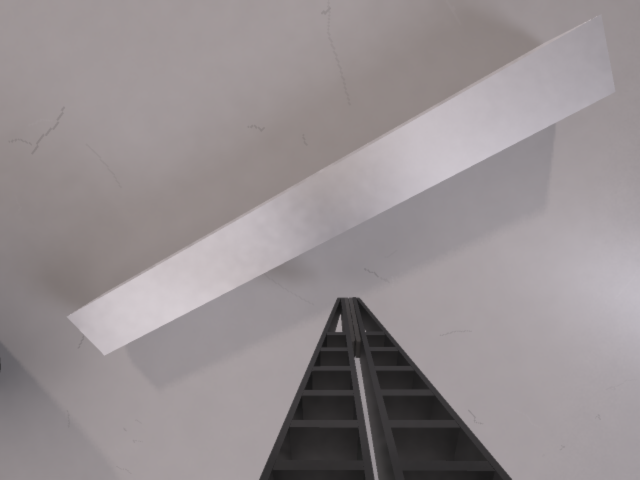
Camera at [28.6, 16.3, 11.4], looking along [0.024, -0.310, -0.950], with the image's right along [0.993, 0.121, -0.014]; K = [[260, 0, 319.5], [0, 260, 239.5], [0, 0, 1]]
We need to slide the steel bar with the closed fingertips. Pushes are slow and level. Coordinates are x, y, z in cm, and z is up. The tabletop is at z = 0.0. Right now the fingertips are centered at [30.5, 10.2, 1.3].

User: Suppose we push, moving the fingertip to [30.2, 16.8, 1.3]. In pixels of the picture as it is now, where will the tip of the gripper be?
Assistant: [367, 147]

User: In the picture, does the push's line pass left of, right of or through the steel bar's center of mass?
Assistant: Right of it

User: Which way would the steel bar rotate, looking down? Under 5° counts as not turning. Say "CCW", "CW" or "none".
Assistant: CCW
